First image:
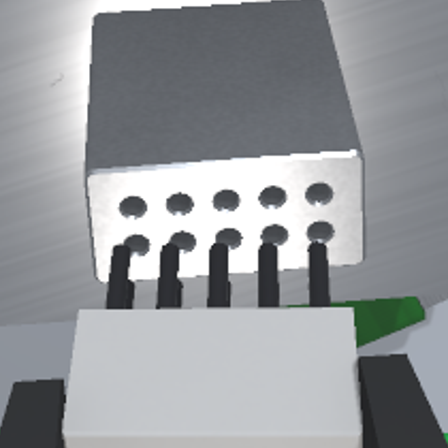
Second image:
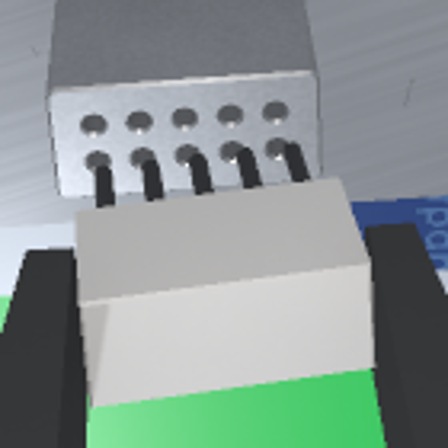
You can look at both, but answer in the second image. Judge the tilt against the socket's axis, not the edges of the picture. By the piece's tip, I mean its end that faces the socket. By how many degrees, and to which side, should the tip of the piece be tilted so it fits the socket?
5° to the right
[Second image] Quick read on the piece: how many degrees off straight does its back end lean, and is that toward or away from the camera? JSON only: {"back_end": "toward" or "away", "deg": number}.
{"back_end": "toward", "deg": 8}
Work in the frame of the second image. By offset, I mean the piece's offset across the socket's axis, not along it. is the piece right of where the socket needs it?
yes
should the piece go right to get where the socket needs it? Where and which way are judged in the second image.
no
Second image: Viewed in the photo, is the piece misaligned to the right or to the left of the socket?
Right
